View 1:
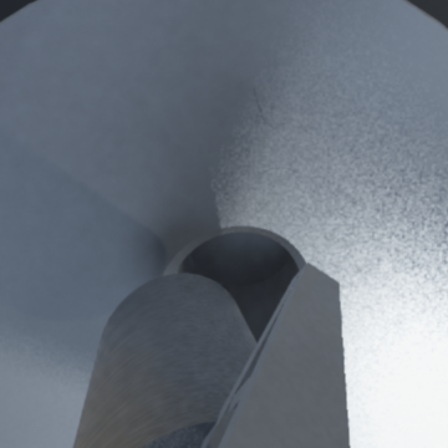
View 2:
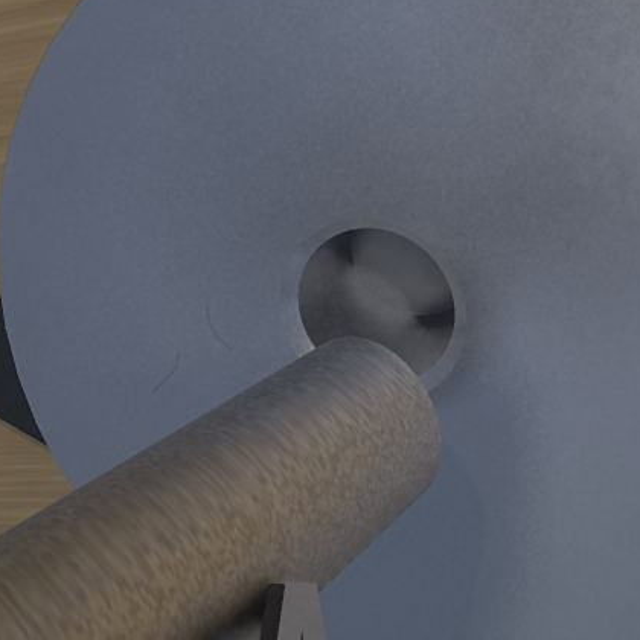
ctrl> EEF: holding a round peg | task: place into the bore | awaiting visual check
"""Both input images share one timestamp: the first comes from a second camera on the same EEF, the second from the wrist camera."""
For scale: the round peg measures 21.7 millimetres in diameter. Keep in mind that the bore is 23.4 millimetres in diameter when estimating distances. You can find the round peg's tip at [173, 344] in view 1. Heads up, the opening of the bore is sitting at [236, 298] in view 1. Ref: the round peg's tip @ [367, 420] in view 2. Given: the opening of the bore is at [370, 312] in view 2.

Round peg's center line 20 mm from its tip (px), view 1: [177, 383]
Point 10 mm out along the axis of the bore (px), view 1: [232, 328]
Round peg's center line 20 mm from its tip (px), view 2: [259, 501]
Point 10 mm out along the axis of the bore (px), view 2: [348, 342]
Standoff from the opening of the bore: 14.3 mm
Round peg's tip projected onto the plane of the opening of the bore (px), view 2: [396, 368]
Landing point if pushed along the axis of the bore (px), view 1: [185, 299]
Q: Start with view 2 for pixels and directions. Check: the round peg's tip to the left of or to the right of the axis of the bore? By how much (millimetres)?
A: 3.8 mm right
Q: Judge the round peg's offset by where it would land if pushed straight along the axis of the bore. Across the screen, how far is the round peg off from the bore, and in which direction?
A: 3.8 mm to the right
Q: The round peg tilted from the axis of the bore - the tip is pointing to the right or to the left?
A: Right
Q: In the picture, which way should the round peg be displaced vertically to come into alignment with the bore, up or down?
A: Up
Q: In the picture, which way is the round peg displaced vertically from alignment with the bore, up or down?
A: Down
